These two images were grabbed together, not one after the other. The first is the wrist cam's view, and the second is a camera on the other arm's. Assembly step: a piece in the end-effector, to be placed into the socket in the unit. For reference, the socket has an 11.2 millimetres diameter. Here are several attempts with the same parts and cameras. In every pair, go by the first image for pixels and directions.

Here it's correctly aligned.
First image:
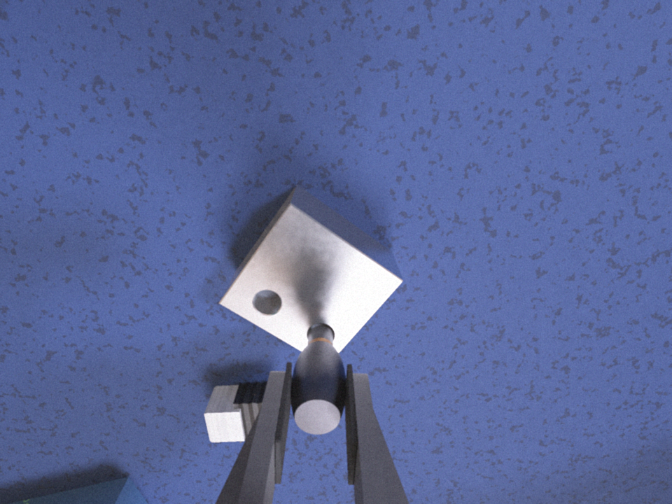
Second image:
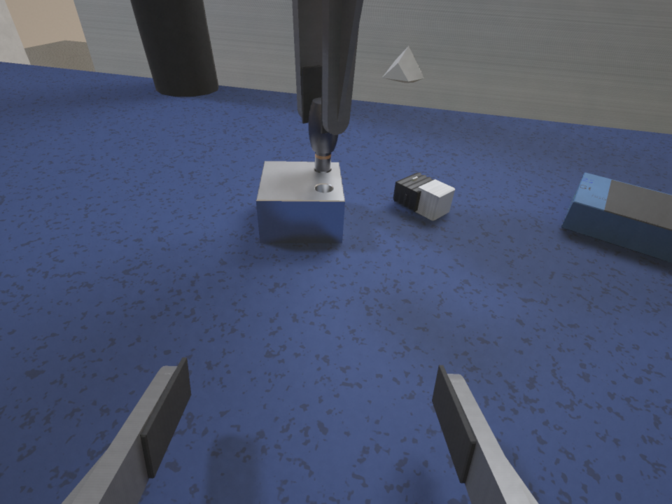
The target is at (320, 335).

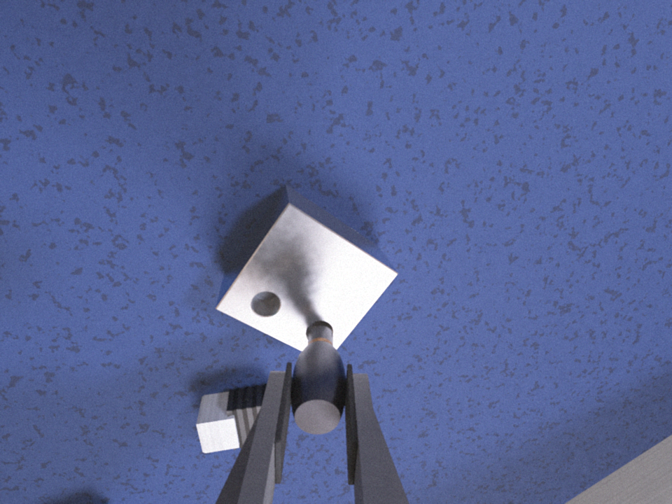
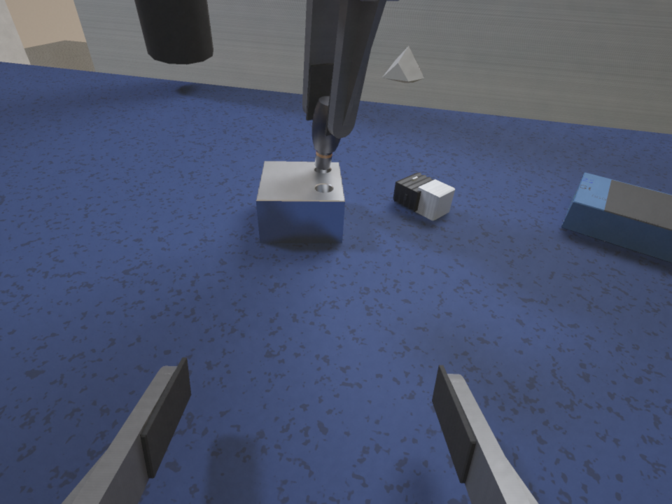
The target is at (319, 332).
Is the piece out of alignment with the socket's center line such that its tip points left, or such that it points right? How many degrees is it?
right, 8 degrees
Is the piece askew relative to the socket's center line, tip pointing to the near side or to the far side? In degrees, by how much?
far side, 2 degrees
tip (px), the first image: (320, 336)

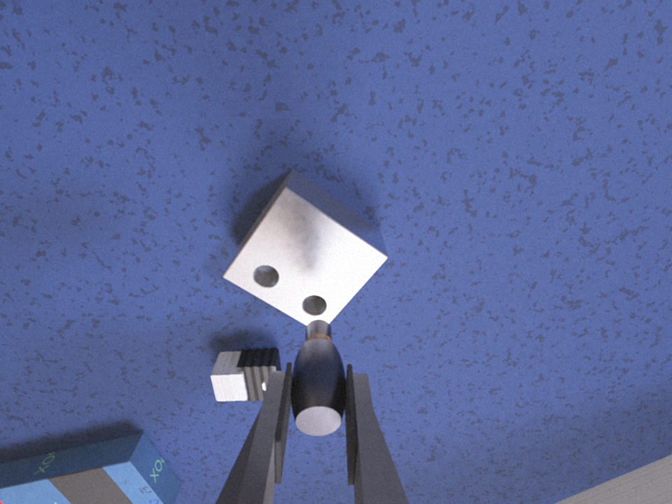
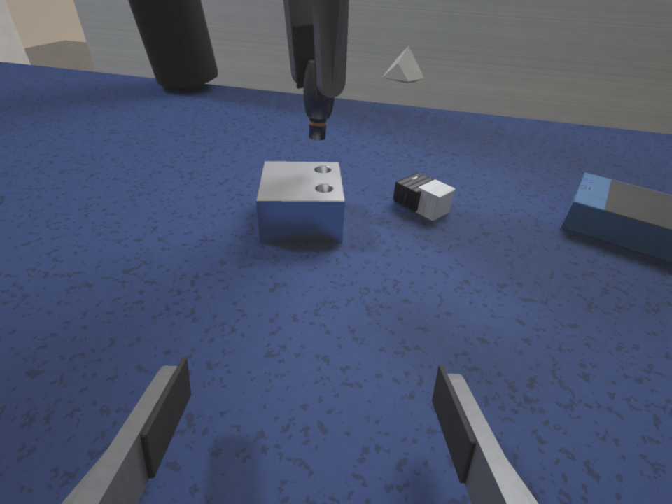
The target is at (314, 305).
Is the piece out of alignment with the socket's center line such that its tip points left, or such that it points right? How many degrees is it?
left, 2 degrees
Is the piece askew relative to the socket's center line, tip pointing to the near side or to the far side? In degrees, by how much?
near side, 4 degrees
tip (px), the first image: (318, 328)

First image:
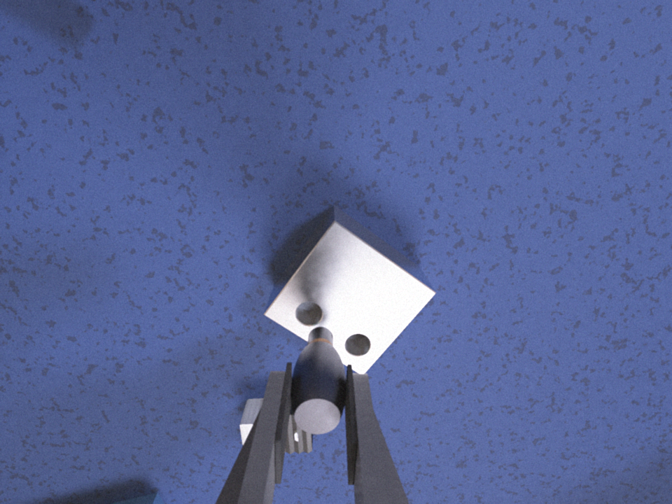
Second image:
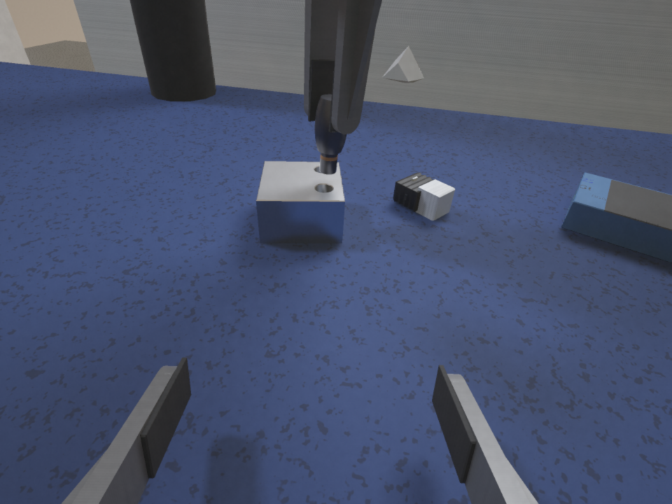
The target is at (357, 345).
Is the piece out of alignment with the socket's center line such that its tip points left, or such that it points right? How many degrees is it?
0 degrees
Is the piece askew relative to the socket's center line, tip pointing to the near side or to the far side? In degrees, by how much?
near side, 3 degrees
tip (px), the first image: (320, 336)

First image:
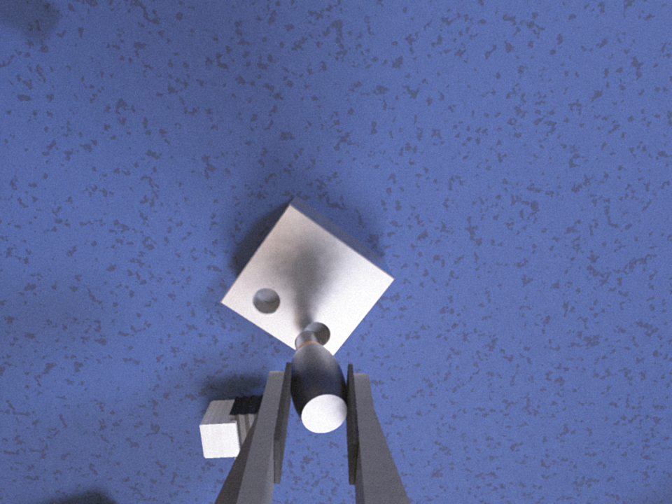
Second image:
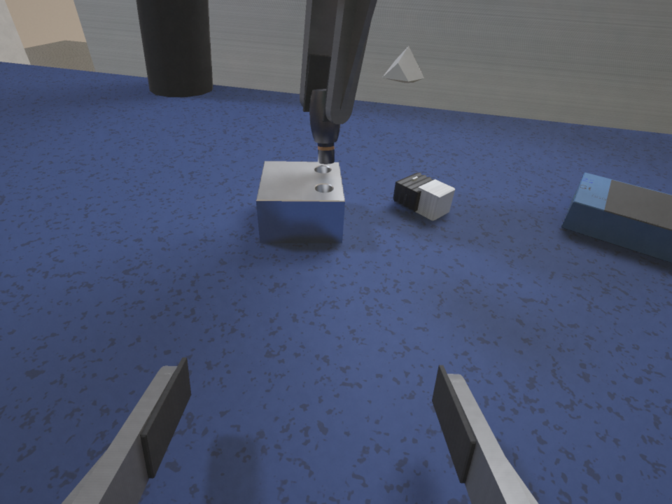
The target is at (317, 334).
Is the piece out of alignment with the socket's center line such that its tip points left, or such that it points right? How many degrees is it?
left, 11 degrees
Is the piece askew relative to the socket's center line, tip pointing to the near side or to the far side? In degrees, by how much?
near side, 3 degrees
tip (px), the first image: (307, 341)

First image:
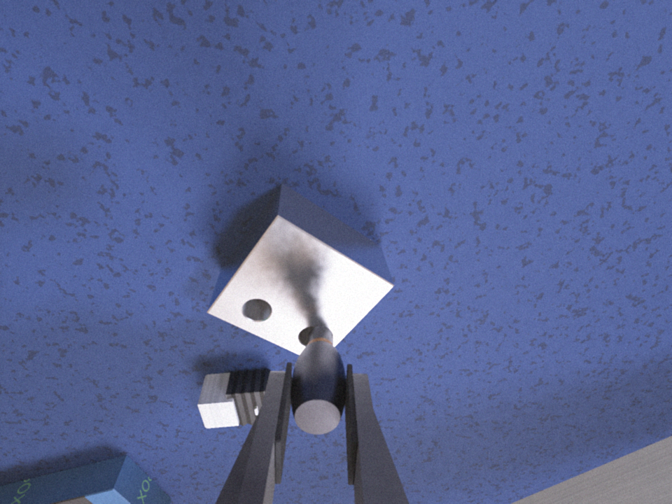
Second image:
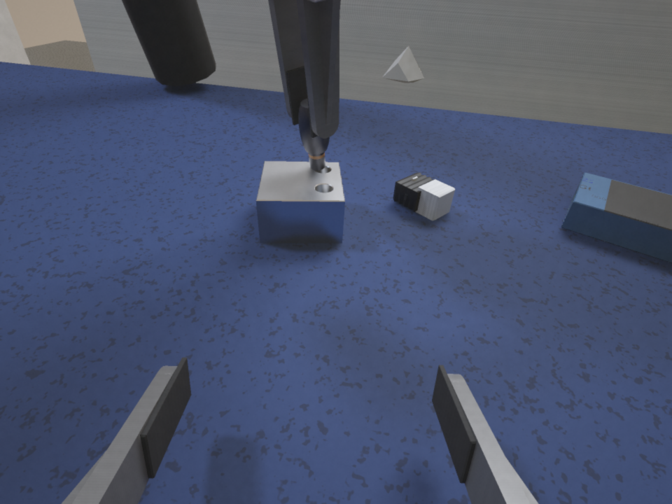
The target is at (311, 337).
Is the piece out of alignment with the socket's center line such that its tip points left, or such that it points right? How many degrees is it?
right, 3 degrees
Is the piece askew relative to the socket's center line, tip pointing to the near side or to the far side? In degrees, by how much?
far side, 9 degrees
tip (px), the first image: (320, 336)
